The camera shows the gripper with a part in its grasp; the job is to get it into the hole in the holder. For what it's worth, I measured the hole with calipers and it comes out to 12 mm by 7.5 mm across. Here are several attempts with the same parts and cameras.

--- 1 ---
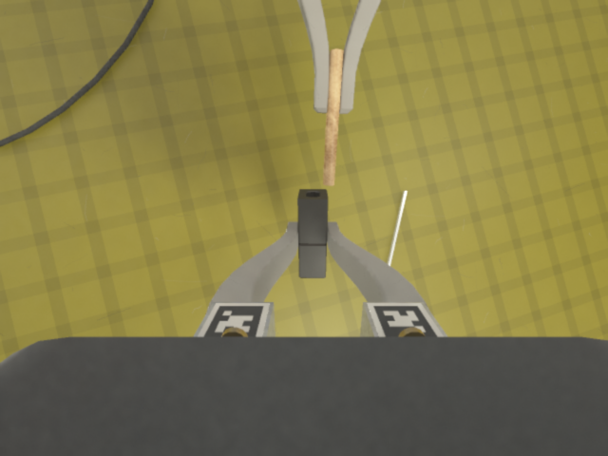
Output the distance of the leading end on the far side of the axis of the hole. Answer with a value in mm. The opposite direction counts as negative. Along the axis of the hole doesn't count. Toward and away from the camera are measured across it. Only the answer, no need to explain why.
8.9
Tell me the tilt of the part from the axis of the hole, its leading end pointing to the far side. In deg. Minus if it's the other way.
-2.9
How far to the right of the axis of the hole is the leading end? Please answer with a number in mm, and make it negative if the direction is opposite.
8.5

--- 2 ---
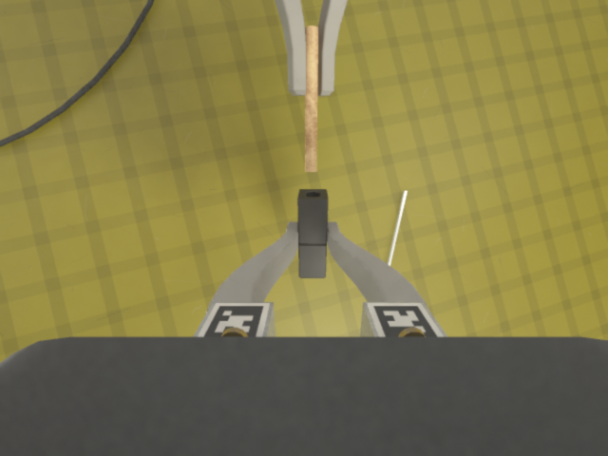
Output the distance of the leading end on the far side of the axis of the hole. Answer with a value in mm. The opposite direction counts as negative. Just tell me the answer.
5.0
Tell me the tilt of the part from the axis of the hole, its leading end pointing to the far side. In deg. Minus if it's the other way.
-3.5
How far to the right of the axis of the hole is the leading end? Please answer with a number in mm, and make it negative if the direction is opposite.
-1.2

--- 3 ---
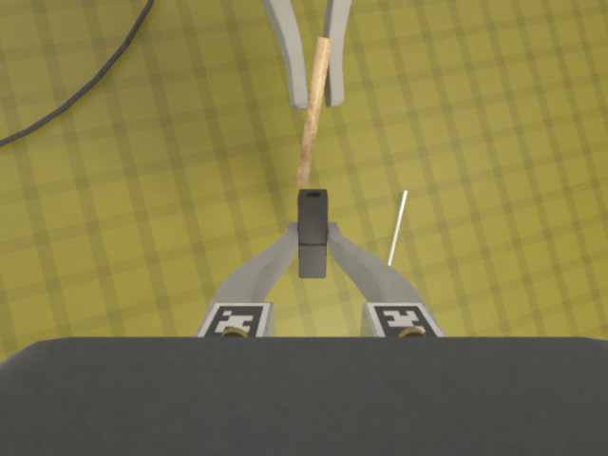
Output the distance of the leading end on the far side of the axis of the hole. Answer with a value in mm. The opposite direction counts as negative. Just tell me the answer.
2.3
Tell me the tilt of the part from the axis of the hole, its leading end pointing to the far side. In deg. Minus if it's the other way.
7.1
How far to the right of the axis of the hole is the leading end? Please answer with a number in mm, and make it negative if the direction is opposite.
-6.0

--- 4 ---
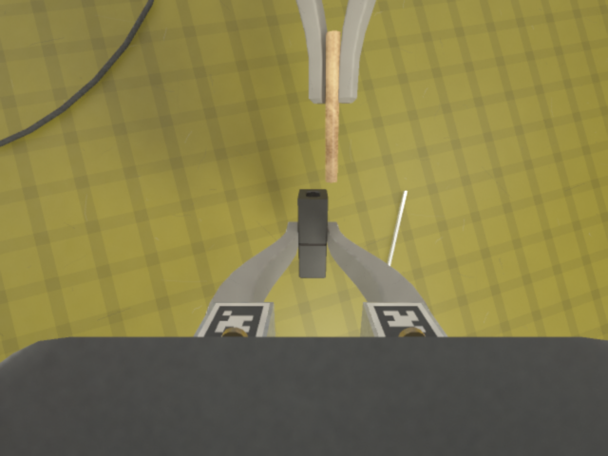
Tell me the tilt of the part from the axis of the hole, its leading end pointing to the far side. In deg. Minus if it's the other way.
0.1
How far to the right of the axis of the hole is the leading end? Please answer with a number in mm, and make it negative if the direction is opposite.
9.6

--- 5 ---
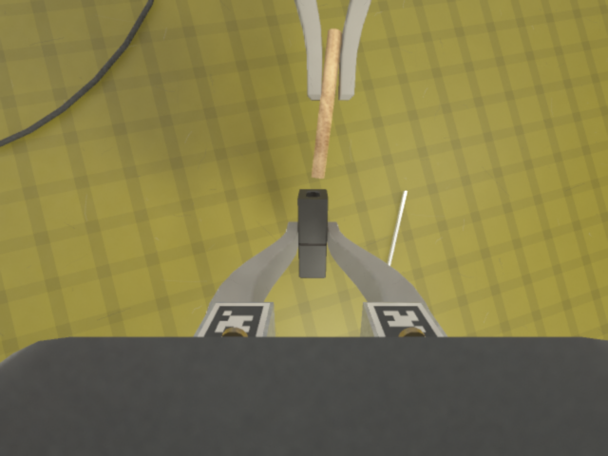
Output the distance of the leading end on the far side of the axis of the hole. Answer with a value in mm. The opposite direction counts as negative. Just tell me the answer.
-3.1
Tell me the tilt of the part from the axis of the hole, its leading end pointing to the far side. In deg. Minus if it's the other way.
-7.4
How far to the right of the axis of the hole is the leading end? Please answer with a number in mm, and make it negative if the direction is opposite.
2.5

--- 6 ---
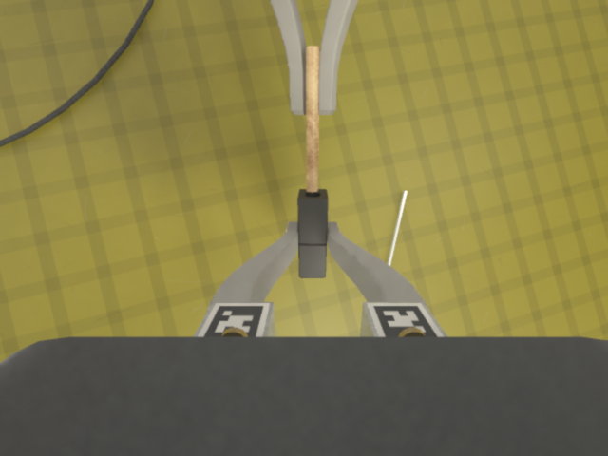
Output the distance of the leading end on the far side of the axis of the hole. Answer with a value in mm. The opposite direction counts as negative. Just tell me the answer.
0.0
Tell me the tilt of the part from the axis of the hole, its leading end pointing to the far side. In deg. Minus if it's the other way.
0.0
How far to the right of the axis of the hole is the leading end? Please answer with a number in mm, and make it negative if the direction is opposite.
-0.4
